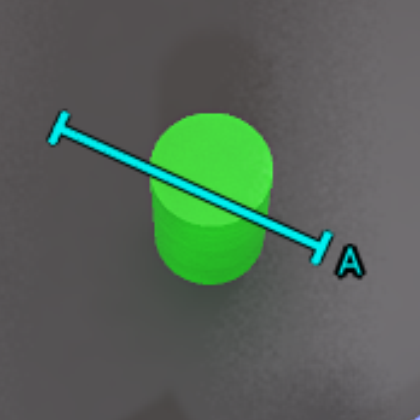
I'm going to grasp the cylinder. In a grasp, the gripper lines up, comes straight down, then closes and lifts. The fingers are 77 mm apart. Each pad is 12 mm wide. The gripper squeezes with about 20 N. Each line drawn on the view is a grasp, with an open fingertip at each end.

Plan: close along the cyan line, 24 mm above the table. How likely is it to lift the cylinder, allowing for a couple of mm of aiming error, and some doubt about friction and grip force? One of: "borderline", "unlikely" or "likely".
likely
